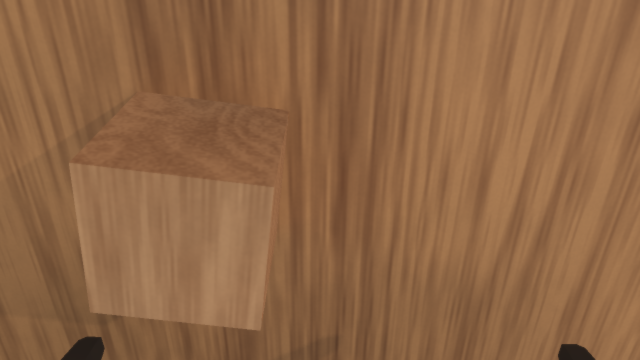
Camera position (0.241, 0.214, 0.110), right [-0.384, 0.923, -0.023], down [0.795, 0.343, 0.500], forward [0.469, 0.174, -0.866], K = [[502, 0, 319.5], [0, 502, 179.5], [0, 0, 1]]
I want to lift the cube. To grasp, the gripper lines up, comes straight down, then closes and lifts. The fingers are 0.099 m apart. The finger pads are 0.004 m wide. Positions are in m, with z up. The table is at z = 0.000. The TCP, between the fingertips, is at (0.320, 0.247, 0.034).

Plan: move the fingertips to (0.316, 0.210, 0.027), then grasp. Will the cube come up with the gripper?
Yes.

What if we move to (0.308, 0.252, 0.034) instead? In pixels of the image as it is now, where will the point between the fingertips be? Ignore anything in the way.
(371, 315)

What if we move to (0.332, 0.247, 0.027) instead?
(309, 355)

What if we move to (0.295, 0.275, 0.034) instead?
(503, 308)

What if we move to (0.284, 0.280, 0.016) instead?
(527, 222)
